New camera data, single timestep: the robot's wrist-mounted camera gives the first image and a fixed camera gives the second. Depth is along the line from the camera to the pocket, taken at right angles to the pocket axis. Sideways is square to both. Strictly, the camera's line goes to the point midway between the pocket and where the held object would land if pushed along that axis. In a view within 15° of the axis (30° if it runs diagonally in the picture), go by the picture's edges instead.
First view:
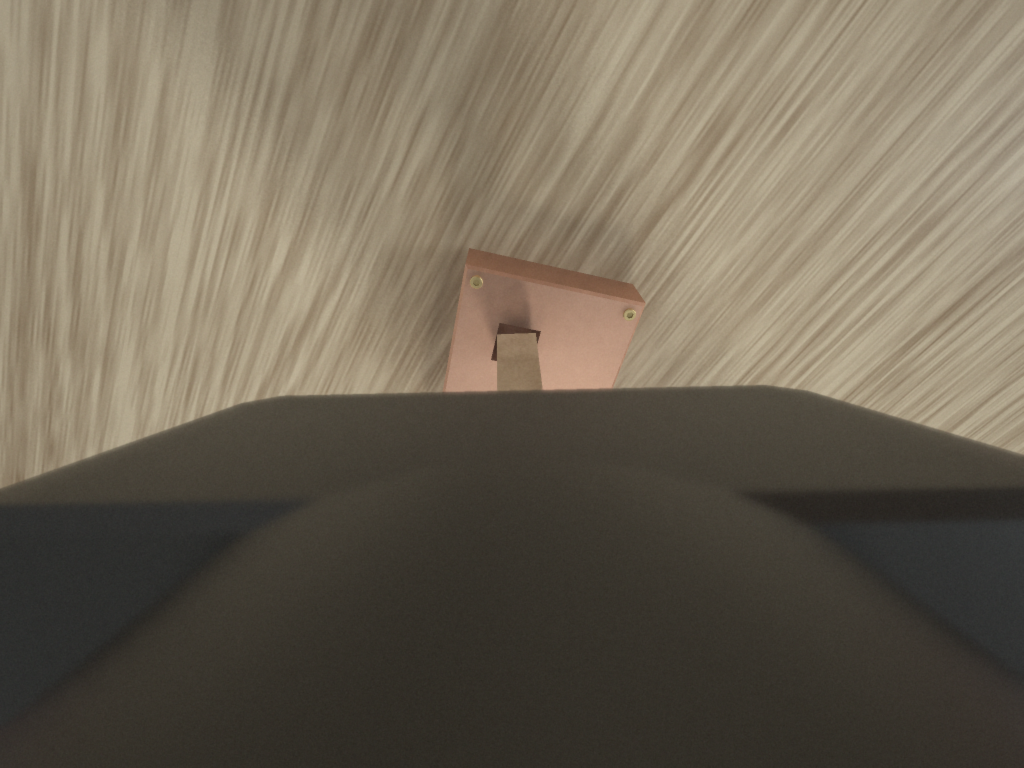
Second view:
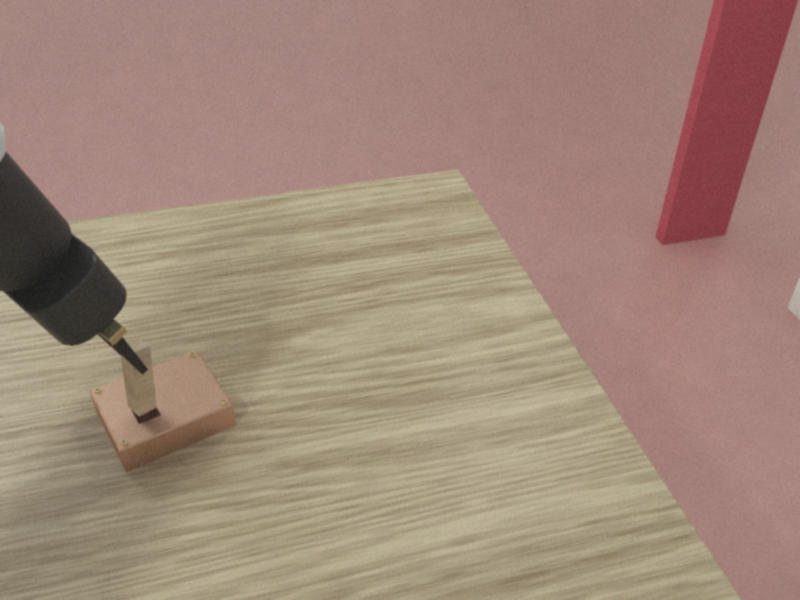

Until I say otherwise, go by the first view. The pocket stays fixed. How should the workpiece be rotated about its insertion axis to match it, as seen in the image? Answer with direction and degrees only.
clockwise 14 degrees
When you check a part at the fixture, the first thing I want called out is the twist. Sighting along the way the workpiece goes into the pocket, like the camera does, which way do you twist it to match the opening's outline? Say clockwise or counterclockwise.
clockwise
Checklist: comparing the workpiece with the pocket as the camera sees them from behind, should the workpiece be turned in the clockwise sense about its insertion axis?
Yes
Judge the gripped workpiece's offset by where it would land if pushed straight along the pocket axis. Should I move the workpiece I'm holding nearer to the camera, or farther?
I should move it farther.
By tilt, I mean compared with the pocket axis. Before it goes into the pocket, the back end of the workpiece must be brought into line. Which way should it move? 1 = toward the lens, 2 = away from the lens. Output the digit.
1
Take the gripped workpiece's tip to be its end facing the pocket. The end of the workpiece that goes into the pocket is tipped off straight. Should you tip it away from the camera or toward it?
away
